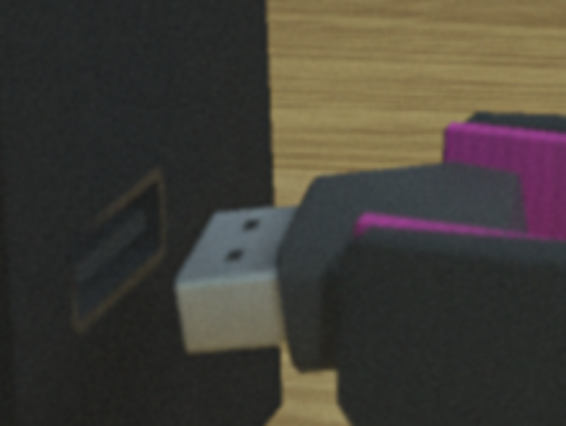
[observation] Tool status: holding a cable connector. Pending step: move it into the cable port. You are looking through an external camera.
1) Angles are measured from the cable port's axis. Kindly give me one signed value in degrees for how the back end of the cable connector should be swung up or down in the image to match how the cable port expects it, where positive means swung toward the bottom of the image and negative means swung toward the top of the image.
+10°

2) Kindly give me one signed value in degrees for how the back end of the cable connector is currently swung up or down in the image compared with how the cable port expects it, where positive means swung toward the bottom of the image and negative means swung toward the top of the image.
-10°

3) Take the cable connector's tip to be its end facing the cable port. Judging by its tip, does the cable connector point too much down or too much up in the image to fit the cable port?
down

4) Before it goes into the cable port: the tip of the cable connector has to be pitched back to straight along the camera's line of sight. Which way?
Away from the lens

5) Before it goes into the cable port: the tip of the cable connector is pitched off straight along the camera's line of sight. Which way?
Toward the lens

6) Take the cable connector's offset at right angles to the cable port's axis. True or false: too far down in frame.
True

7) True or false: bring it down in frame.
False
